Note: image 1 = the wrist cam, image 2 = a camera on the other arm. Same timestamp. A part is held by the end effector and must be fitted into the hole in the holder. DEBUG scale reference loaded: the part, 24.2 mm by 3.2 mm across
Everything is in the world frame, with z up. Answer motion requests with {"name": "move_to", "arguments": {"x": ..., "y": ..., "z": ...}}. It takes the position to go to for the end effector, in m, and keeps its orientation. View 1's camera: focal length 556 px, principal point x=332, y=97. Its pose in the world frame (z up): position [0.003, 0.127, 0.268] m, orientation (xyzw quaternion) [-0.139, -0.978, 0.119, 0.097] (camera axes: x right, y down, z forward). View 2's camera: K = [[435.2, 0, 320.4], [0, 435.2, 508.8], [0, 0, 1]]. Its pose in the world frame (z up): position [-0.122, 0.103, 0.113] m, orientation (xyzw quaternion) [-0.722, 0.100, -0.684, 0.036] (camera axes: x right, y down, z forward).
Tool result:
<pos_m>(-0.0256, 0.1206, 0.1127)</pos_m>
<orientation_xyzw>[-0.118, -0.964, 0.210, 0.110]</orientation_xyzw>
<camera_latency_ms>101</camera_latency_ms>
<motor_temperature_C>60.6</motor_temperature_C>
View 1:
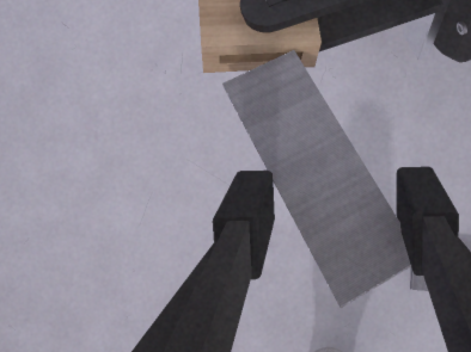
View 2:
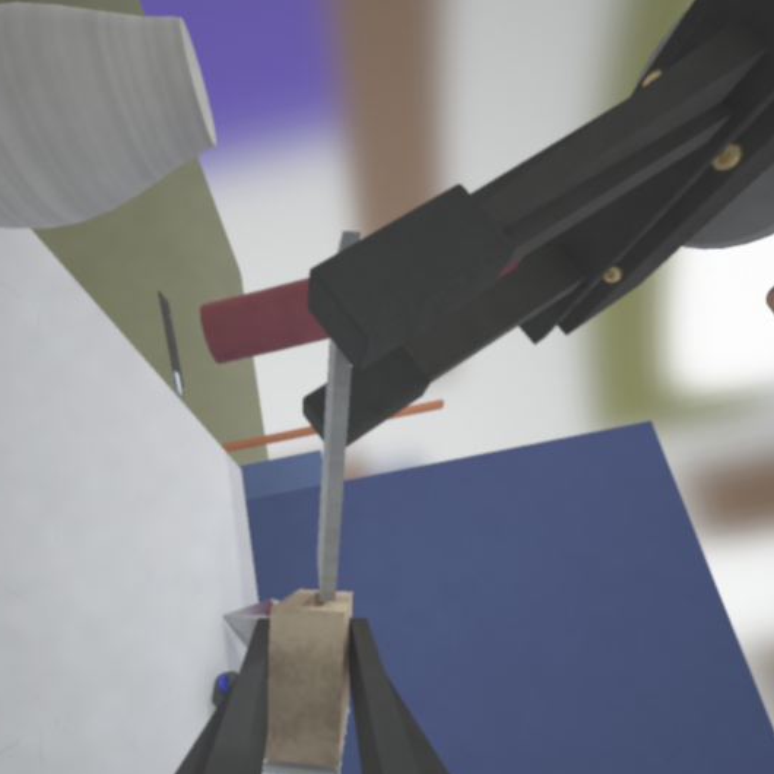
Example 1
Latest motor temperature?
60.6 C
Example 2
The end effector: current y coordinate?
0.1206 m
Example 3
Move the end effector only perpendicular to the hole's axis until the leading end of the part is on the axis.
{"name": "move_to", "arguments": {"x": -0.0267, "y": 0.1211, "z": 0.1113}}
